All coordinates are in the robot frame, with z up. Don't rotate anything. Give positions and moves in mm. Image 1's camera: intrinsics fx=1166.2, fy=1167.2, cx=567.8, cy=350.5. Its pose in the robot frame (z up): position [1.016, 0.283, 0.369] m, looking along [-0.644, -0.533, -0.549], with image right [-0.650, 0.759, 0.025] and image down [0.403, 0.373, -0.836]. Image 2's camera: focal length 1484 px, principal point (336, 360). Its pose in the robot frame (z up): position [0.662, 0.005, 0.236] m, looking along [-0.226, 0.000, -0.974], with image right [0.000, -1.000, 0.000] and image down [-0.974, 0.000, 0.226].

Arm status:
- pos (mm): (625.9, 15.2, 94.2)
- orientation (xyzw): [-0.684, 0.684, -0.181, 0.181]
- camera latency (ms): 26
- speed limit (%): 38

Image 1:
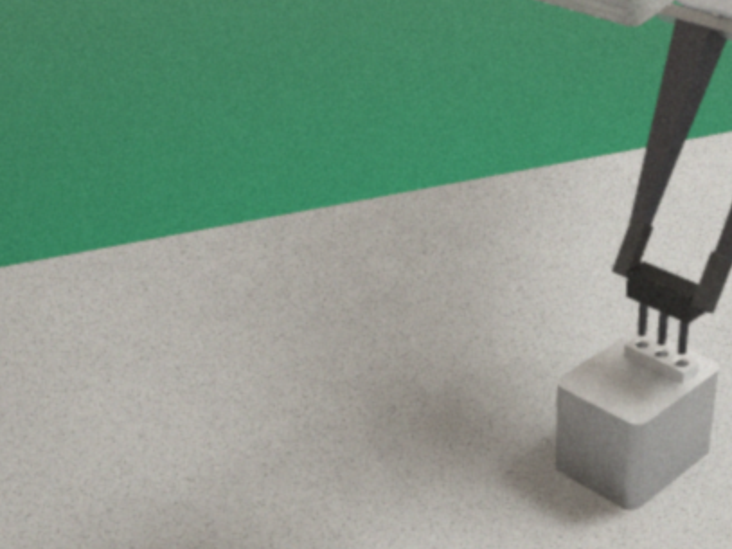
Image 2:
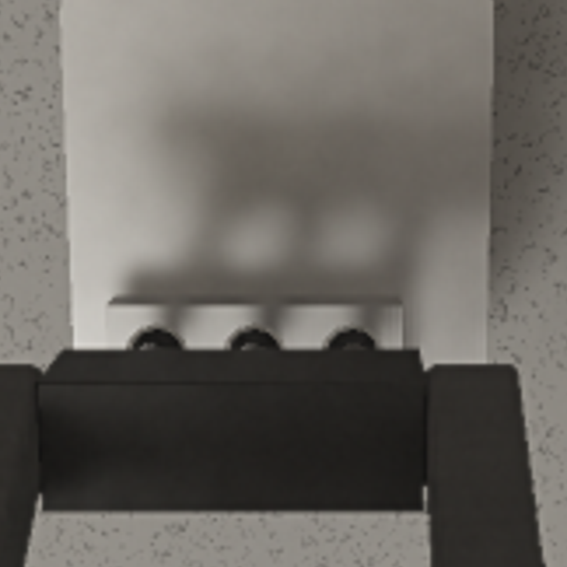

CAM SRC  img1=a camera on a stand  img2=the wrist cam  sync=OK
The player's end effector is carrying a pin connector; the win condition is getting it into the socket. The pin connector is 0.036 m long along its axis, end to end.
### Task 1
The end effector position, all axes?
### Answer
(625.9, 15.2, 94.2)

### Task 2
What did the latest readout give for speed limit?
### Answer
38%
